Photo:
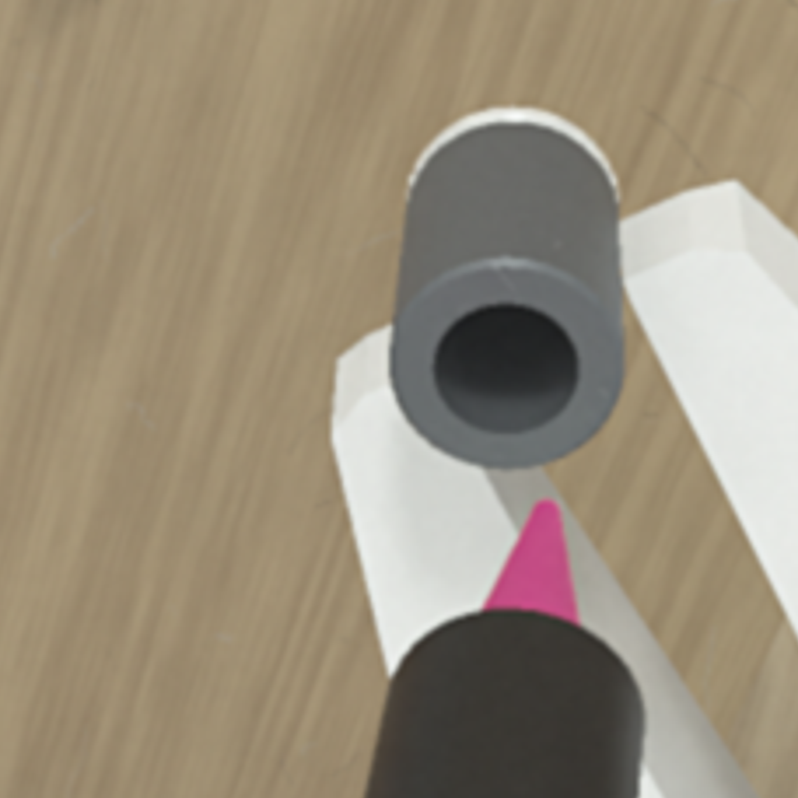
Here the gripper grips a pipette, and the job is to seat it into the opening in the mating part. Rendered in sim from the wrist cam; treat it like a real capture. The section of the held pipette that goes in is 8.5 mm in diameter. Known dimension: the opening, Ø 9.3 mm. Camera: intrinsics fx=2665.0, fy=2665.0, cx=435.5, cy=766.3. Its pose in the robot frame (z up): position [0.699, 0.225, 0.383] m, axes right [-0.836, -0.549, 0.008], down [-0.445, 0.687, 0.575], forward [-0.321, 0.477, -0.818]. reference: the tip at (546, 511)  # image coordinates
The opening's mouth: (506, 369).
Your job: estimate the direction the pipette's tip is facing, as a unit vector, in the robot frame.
[-0.09, -0.09, -0.99]
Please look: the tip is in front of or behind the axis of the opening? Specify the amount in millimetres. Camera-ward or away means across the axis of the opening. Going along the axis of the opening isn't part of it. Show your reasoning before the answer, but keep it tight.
Tip at (546, 511), opening at (506, 369)
Gap along the axis ≈ 10.2 mm
Pushed straight in, it lands at (547, 428)
Its miss has a component of 58.1 px away from the viewer
Scale that way ≈ 13.96 px/mm
Offset = 58.1 / 13.96 = 4.2 mm
Answer: Behind, 4.2 mm
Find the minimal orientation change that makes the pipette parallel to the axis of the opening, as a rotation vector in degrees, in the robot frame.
[2, -3, 0]
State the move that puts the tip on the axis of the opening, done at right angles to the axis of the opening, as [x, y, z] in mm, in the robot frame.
[4.6, -2.0, 0.0]
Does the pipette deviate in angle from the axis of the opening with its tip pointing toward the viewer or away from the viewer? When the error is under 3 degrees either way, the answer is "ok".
ok
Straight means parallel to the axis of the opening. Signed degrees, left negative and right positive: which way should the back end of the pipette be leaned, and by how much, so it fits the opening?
+4°
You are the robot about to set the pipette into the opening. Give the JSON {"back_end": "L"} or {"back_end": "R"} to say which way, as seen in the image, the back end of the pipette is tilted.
{"back_end": "L"}
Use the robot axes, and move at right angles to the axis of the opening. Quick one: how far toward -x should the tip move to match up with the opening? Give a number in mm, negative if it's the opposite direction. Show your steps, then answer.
Move to the right ≈ -2.8 mm, along [-0.84, -0.54, 0.05]
Move away from the viewer ≈ -4.2 mm, along [-0.55, 0.84, -0.02]
x: -2.8 × -0.84 + -4.2 × -0.55 = 4.7 mm
Answer: -4.7
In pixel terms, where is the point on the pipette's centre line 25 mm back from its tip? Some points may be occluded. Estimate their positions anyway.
(509, 751)
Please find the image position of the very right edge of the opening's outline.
(579, 371)
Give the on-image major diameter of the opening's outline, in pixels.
147 px
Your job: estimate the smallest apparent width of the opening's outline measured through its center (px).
130 px
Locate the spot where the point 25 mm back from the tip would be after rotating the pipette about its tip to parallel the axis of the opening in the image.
(543, 751)
